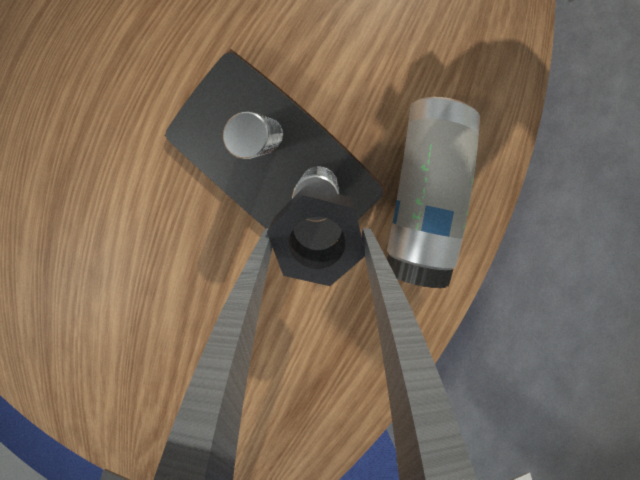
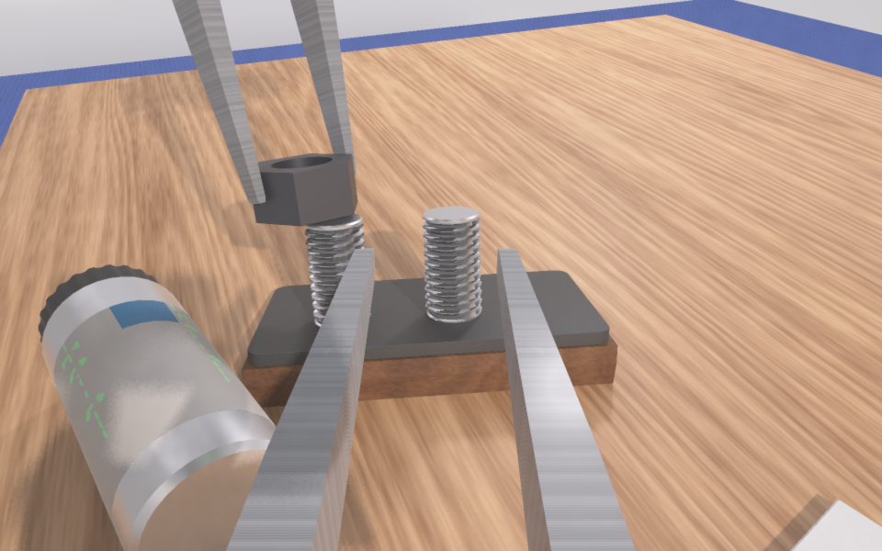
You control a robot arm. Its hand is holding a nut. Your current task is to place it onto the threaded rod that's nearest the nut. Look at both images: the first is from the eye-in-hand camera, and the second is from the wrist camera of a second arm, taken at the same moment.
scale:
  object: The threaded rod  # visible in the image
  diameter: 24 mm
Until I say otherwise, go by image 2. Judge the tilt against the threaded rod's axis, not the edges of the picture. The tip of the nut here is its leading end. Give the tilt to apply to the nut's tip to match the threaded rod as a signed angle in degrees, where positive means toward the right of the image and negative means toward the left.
-2°
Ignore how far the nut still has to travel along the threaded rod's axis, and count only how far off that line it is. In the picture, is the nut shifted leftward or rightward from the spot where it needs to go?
It's shifted leftward.
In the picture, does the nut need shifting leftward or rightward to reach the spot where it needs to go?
It needs shifting rightward.
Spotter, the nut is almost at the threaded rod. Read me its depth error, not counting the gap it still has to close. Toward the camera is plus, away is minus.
-11.0 mm
